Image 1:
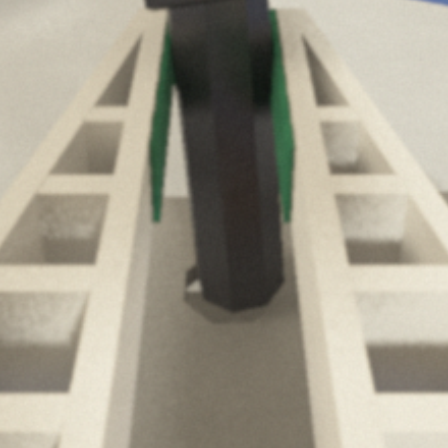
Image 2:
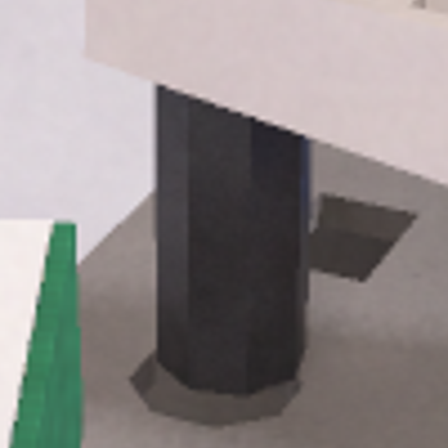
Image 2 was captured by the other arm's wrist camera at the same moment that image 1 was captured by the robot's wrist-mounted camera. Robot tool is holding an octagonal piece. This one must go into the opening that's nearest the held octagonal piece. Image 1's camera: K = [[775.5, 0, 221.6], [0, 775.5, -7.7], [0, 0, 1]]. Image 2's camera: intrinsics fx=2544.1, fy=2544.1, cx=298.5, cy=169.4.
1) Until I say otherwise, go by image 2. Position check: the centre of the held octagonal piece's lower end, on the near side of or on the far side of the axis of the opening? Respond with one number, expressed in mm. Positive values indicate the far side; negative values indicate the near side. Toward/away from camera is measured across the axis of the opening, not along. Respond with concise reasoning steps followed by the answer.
Image 2: lower end at [231, 357], opening at [215, 382]
Image 1: lower end at [240, 279], opening at [231, 285]
Let g be the gap along the axis, d the offset away from image 2's camera, and s the offset to the right in image 2
s ≈ 1.5 mm
In image 2 it looks 2.4 mm out along the axis: 0.86 g + 0.51 d = 2.4
In image 1 it looks 1.6 mm across the axis (right is positive): 0.93 d + 0.36 s = 1.6
Solving: g = 2.1 mm, d = 1.1 mm
Answer: +1.1
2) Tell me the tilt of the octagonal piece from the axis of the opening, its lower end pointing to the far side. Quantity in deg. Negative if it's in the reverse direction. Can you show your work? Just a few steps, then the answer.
If it were straight, the octagonal piece would be seen about 60° from end-on
It's seen about 58° from end-on
Its tail end leans 60 - 58 = 2° to the near side, so its lower end points to the far side
Answer: +2
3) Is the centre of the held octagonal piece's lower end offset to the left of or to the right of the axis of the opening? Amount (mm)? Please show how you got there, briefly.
Lower end at [231, 357], opening at [215, 382]
Gap along the axis ≈ 2.2 mm
Pushed straight in, it lands at [231, 376]
Its miss has a component of 15.1 px right
Scale that way ≈ 10.13 px/mm
Offset = 15.1 / 10.13 = 1.5 mm
Answer: right, 1.5 mm
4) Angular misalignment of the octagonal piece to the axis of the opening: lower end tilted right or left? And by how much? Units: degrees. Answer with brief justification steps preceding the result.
Lower end at [231, 357]
20 mm back along its center line: [233, 179]
If it were straight, that would be at [239, 175]
The difference has a component of 5.4 px left
At about 10.52 px/mm, that's 5.4 / 10.52 = 0.5 mm
Its tail end leans asin(0.5 / 20) = 1° that way, so its lower end points right
Answer: right, 1 deg
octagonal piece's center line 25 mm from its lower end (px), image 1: [230, 160]
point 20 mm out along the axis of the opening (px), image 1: [228, 193]
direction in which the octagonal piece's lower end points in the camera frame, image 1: [0.08, 0.90, 0.42]
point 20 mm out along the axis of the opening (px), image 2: [222, 200]
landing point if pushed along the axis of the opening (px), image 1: [240, 289]
